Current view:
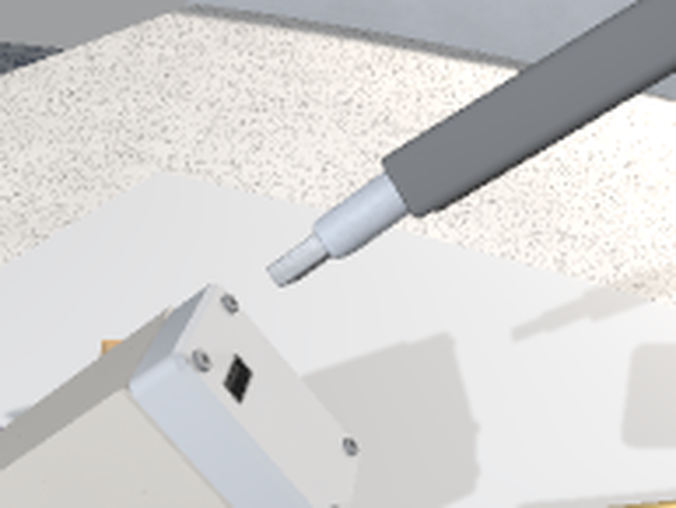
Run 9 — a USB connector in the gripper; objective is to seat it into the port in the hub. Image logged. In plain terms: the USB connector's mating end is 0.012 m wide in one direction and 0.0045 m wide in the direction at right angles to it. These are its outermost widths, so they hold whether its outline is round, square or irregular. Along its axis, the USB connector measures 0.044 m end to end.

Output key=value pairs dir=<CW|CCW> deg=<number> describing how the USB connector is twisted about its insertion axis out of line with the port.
dir=CW deg=19
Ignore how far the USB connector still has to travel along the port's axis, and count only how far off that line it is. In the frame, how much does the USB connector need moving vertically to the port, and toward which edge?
12 mm, toward the bottom edge
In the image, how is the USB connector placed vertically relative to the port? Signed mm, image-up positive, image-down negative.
+12 mm
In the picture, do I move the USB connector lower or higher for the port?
Move it lower in the picture.
